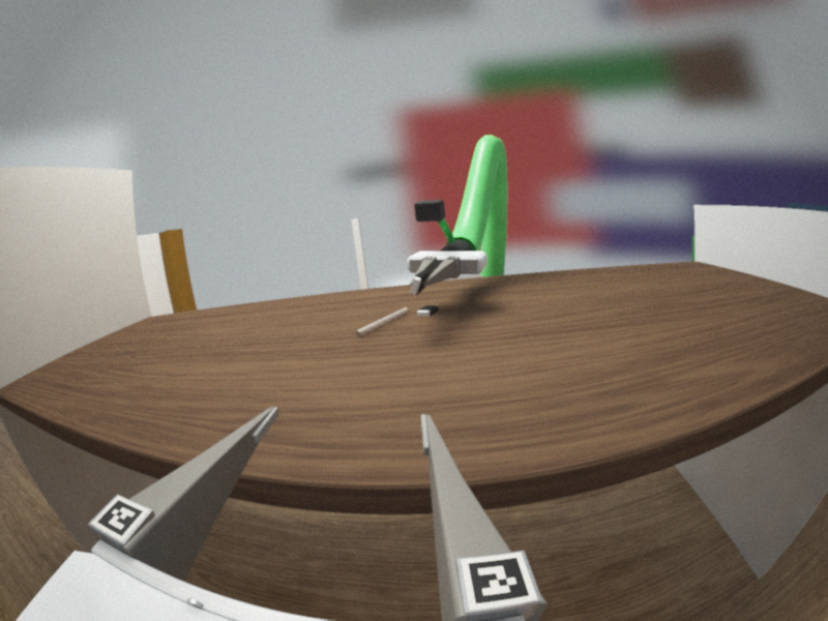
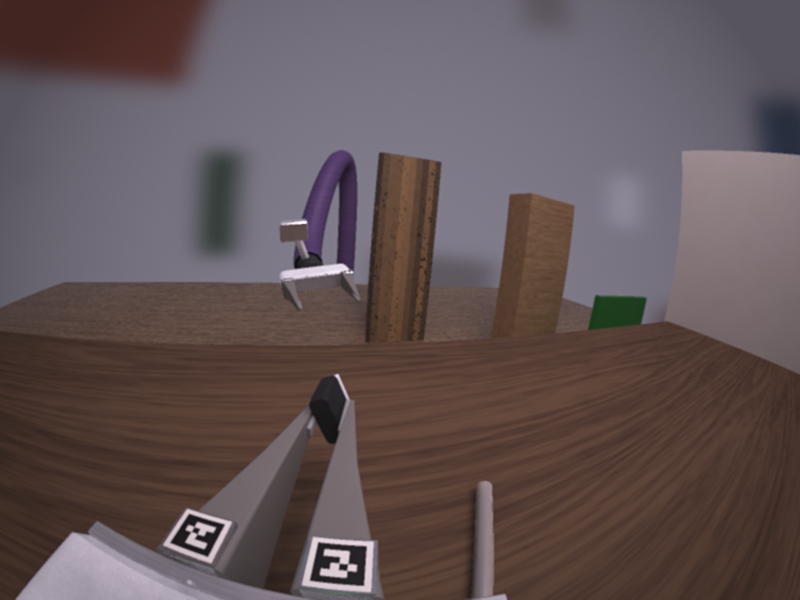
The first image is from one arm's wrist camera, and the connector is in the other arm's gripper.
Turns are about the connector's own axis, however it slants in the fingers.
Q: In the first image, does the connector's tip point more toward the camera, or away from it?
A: toward
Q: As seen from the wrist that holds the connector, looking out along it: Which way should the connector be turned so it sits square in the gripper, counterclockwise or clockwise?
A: clockwise
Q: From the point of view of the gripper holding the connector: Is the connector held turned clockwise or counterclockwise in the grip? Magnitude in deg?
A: 20° counterclockwise
